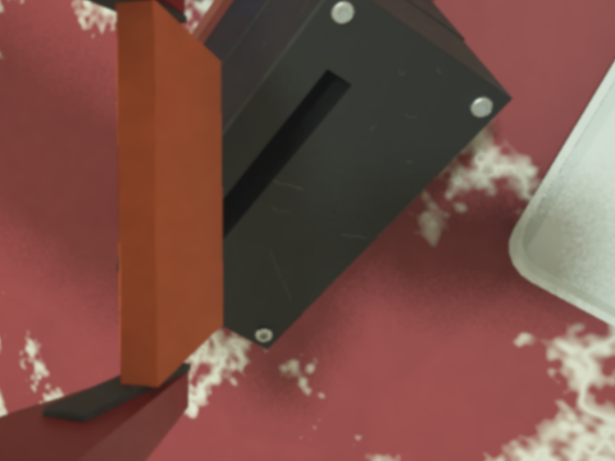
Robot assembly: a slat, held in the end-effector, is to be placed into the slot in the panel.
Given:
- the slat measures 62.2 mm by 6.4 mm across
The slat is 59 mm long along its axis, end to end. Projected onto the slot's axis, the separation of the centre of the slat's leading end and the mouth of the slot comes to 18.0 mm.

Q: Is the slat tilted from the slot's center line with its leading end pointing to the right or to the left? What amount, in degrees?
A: 9.2° right

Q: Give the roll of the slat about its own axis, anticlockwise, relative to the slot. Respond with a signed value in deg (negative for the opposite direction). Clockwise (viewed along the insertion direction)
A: 37.6

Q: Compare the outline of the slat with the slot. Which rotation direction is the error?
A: Counterclockwise

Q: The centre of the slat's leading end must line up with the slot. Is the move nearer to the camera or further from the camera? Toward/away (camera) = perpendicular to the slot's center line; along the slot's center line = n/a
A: further

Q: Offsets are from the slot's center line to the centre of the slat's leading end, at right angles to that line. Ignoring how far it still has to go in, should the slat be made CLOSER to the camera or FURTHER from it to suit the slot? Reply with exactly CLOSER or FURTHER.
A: FURTHER

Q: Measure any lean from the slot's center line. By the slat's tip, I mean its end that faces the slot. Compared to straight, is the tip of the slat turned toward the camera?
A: No

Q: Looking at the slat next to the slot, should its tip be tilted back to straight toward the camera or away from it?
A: Its tip should be tilted back toward the camera.

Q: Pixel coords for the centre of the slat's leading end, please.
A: (208, 193)

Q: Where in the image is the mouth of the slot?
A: (261, 172)

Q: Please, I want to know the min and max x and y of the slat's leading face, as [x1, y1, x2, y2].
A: [194, 61, 223, 324]

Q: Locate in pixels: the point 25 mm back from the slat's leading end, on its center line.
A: (184, 193)

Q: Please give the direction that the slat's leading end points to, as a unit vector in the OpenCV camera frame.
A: [0.26, -0.02, 0.96]

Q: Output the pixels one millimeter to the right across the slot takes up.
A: 3.9

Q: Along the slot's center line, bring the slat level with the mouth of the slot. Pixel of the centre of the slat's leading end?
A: (208, 157)

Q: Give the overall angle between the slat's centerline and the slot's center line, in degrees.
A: 32.8
